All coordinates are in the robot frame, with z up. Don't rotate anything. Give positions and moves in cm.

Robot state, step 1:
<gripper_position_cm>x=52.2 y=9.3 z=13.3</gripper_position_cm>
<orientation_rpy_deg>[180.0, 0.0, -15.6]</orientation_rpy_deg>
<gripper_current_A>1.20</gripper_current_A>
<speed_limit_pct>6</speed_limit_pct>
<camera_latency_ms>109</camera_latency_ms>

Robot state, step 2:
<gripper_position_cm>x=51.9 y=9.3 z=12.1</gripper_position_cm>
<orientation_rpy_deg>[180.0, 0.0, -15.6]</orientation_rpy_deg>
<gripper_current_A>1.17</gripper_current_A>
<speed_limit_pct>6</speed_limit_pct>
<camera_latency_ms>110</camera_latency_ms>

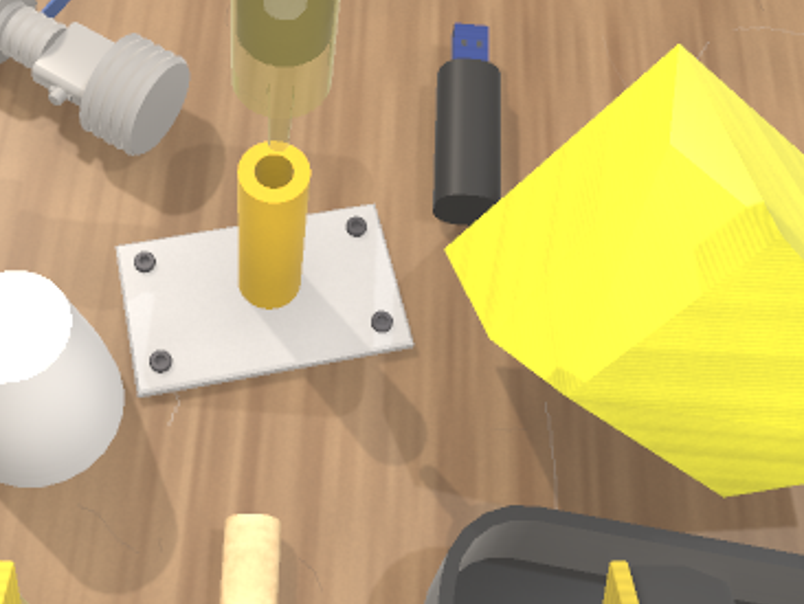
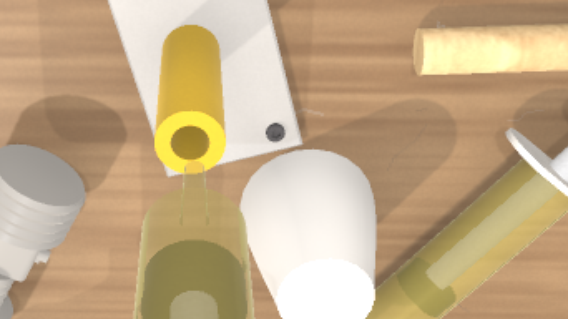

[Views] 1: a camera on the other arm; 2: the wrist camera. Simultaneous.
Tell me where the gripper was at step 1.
x=52.2 y=9.3 z=13.3
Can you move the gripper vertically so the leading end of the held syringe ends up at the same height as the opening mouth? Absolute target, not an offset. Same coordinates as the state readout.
x=51.9 y=9.3 z=11.0
